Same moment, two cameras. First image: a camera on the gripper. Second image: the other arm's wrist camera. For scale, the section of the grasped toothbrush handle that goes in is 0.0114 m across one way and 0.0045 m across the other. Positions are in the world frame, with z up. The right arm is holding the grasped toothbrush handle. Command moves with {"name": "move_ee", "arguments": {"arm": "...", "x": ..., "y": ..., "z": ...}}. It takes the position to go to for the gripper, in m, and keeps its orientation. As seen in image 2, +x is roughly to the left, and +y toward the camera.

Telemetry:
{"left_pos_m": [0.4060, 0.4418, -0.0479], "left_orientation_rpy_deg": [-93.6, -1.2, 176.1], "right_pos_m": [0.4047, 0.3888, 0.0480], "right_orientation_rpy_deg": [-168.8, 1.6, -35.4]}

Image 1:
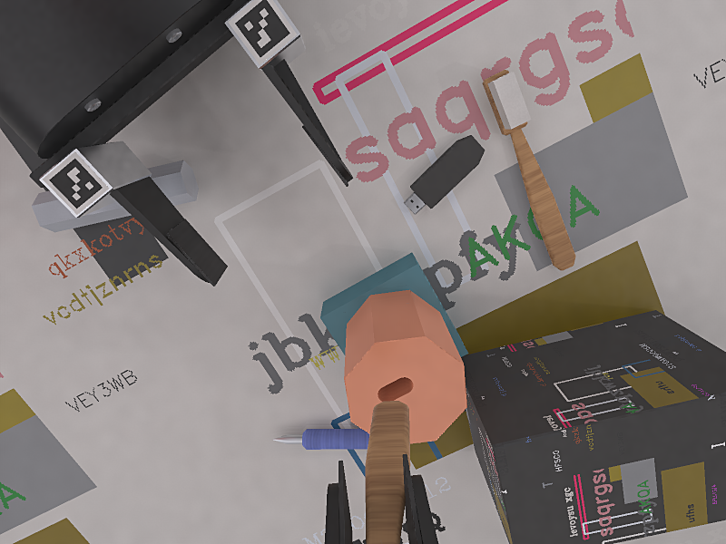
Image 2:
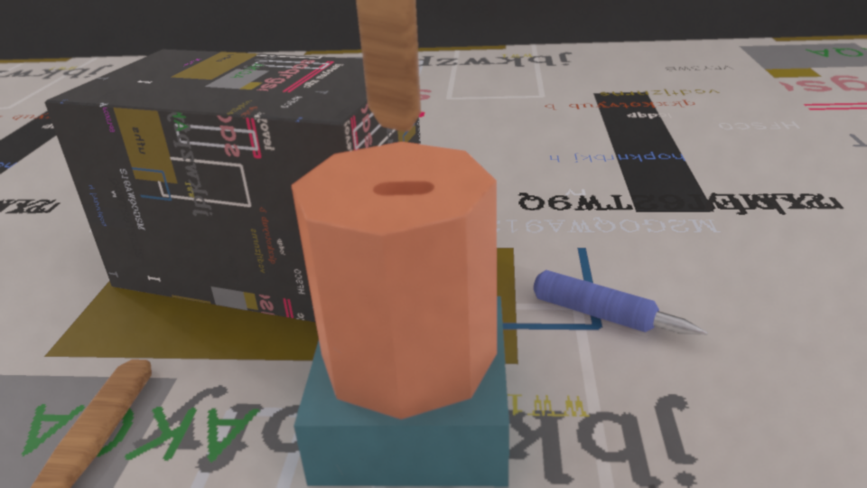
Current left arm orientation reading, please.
[-93.6, -1.2, 176.1]
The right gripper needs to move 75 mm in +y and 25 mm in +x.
{"name": "move_ee", "arguments": {"arm": "right", "x": 0.4297, "y": 0.4638, "z": 0.0480}}
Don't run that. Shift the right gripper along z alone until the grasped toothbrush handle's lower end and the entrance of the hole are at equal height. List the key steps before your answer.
Now at [0.4047, 0.3888, 0.0480]
Move by [0.0000, 0.0000, -0.0167]
x: 0.4047 + 0.0000 = 0.4047
y: 0.3888 + 0.0000 = 0.3888
z: 0.0480 - 0.0167 = 0.0313
So: {"name": "move_ee", "arguments": {"arm": "right", "x": 0.4047, "y": 0.3888, "z": 0.0313}}
